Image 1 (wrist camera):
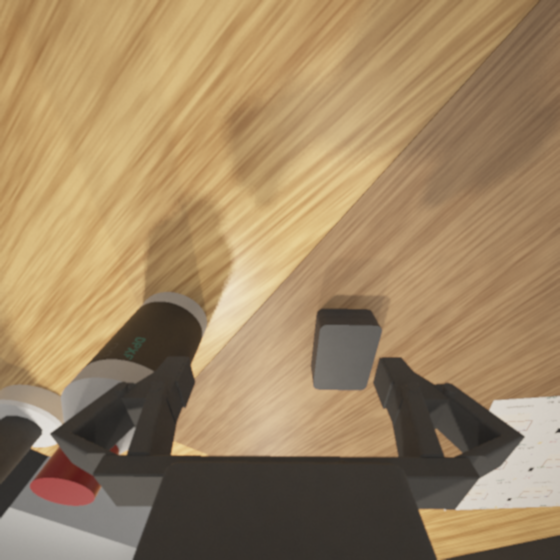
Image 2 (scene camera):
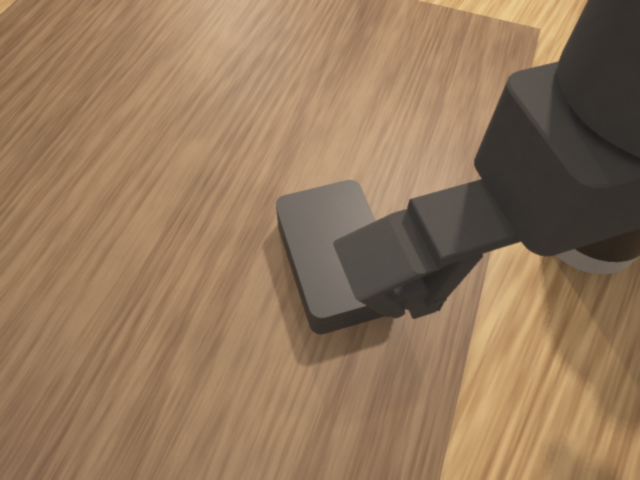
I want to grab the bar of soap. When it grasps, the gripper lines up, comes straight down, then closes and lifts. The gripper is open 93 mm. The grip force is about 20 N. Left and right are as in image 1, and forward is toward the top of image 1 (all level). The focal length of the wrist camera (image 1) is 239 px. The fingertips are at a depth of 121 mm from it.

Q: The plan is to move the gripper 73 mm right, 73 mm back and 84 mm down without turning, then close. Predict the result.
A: It's held firmly, and lifts cleanly.
